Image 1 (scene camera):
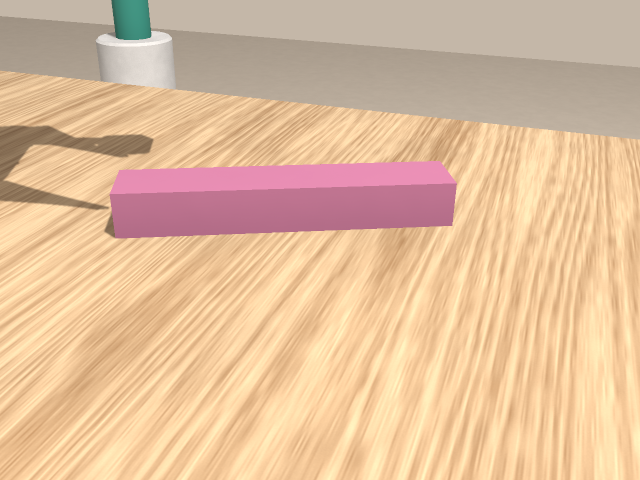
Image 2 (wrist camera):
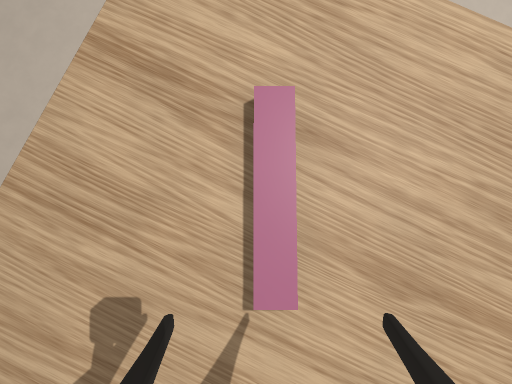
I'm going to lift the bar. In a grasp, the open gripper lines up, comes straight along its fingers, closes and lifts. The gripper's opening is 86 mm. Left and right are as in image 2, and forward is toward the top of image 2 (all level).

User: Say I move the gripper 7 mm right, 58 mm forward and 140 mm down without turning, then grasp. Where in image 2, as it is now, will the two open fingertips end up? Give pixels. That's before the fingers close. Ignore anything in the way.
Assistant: (226, 202) and (322, 201)

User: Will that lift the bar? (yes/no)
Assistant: yes
